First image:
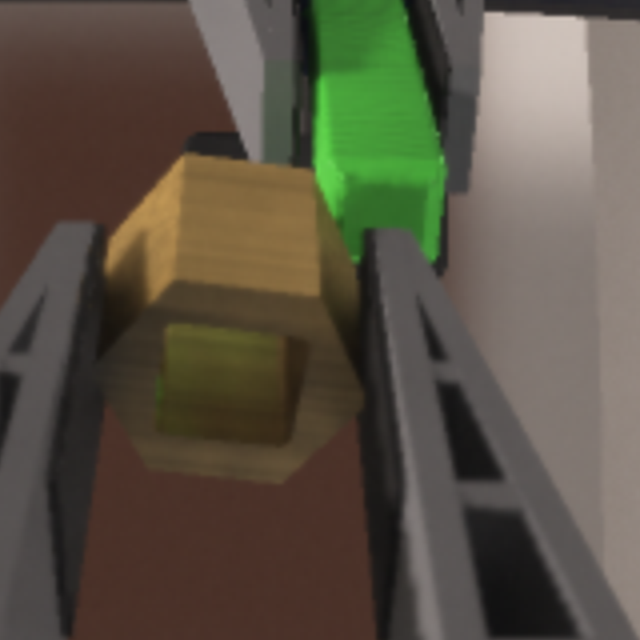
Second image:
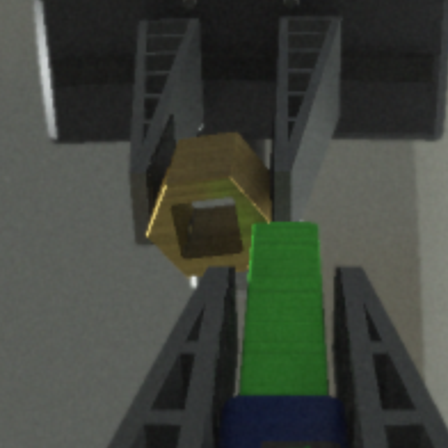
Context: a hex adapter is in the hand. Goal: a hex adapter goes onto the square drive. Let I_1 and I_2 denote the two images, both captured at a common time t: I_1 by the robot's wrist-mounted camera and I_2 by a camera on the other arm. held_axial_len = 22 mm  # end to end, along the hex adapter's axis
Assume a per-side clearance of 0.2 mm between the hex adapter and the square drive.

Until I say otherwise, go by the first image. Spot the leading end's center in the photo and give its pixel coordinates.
(233,252)

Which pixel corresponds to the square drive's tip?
(384,221)

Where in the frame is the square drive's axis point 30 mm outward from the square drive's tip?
(409,386)

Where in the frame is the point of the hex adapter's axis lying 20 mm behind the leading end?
(230,371)

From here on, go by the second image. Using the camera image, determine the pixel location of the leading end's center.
(207,229)

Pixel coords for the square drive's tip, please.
(285,246)

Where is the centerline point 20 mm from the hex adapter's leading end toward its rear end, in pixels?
(215,184)

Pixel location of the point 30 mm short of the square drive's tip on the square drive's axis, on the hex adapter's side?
(286,186)

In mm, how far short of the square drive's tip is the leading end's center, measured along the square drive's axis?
4.0 mm

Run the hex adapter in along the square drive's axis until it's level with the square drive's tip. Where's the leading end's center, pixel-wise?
(205,238)

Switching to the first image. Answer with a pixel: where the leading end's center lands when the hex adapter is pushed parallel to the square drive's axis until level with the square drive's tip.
(234,233)

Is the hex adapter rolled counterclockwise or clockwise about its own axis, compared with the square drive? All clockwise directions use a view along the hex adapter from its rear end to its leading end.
Clockwise

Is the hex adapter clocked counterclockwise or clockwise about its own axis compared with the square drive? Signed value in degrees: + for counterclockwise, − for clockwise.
-7

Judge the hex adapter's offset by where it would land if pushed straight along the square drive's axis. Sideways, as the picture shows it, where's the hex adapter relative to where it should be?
Too far left

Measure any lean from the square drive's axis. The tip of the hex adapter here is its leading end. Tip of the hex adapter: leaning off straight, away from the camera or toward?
Toward

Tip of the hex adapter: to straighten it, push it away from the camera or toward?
Away

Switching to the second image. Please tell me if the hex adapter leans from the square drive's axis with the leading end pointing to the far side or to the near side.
Far side
